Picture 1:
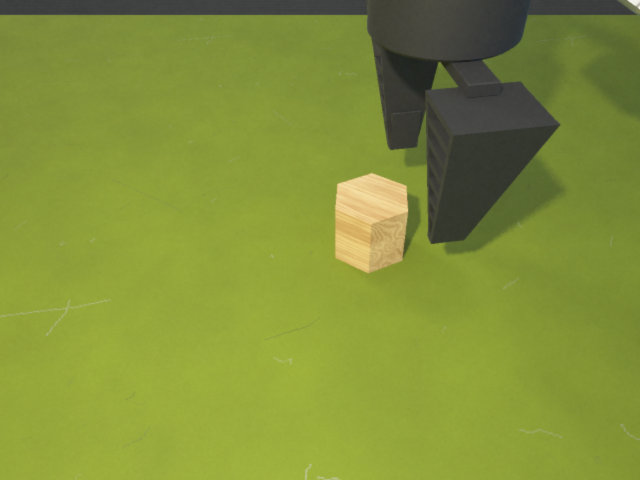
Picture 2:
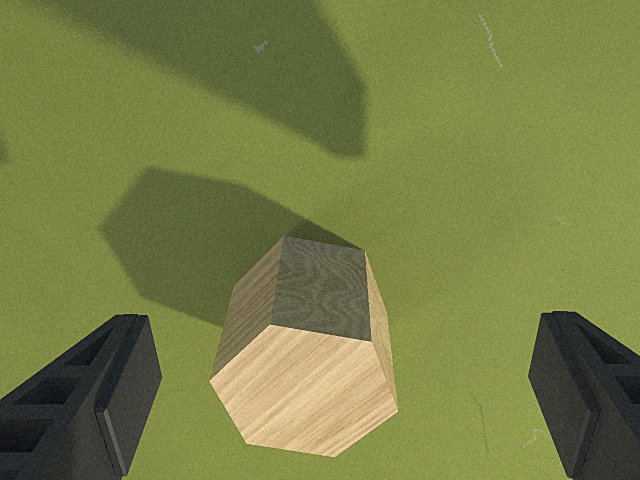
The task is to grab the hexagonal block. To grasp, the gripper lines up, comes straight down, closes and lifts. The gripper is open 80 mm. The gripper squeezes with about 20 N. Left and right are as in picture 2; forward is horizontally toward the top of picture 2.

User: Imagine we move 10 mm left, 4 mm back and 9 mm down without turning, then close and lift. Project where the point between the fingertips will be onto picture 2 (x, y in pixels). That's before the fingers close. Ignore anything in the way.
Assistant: (297, 331)

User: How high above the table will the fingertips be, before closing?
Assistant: 43 mm

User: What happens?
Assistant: The fingers miss it, and close on air.

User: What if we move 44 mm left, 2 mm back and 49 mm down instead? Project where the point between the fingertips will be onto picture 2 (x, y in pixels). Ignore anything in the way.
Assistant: (189, 235)

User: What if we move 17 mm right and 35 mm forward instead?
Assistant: (439, 201)

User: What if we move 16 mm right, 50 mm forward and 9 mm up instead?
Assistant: (452, 139)

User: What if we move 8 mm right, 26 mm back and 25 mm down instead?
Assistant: (371, 356)
